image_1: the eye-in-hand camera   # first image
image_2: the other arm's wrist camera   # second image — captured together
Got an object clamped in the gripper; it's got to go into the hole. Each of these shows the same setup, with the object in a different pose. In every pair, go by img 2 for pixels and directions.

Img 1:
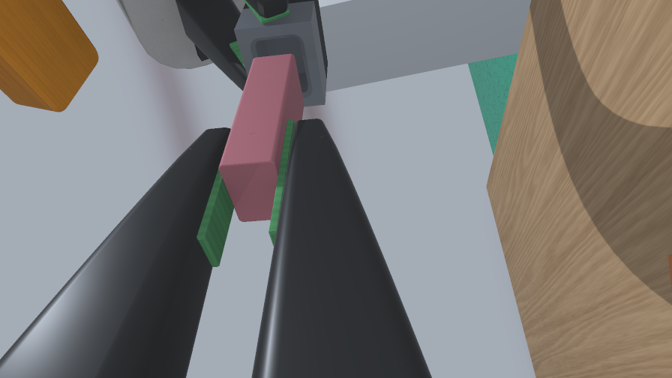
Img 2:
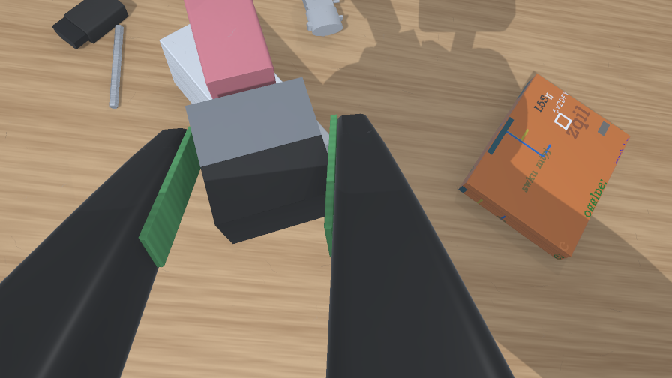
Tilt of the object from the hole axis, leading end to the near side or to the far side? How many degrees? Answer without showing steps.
0°

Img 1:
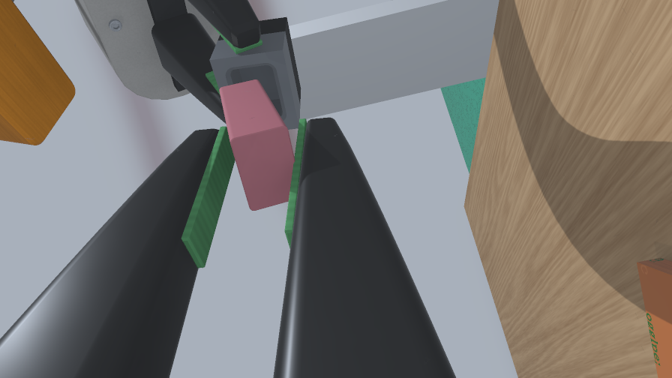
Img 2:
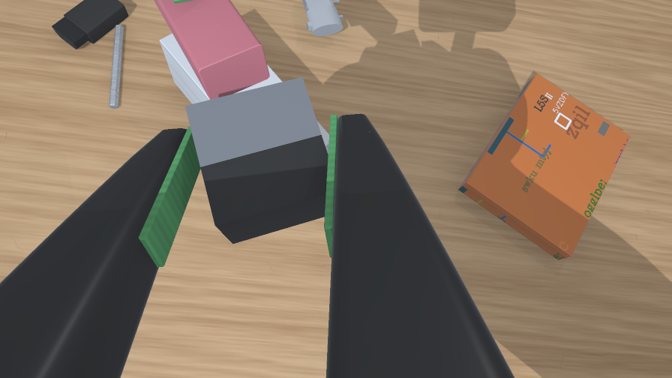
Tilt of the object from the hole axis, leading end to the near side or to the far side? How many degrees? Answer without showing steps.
Near side, 15°

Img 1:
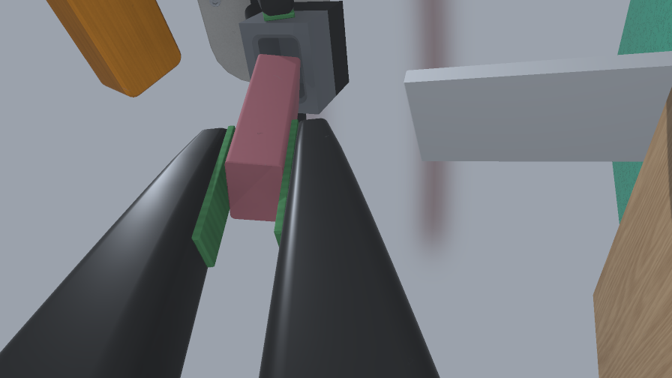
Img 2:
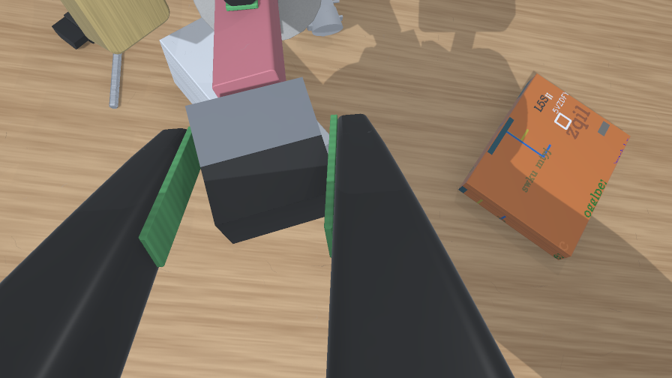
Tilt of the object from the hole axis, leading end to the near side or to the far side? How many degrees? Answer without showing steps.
Near side, 19°

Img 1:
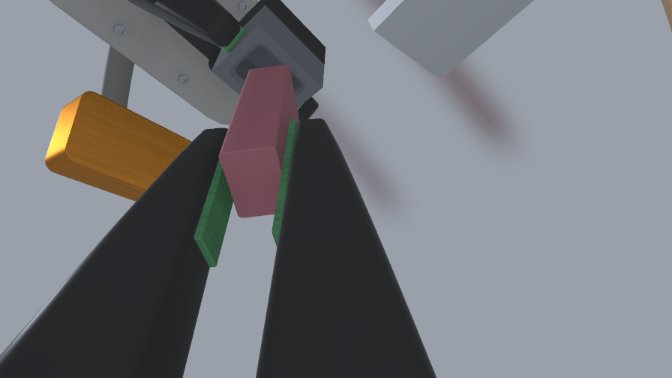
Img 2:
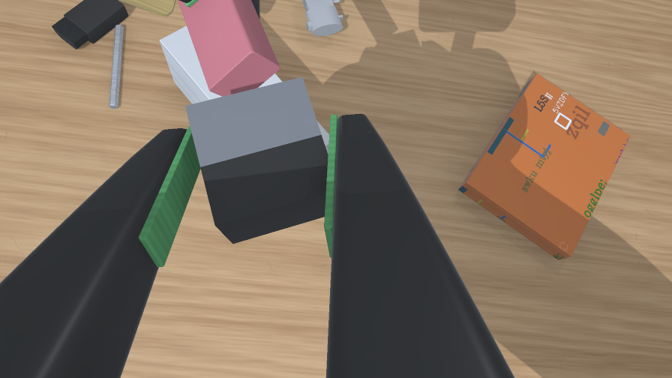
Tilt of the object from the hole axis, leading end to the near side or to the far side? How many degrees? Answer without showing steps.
Near side, 7°
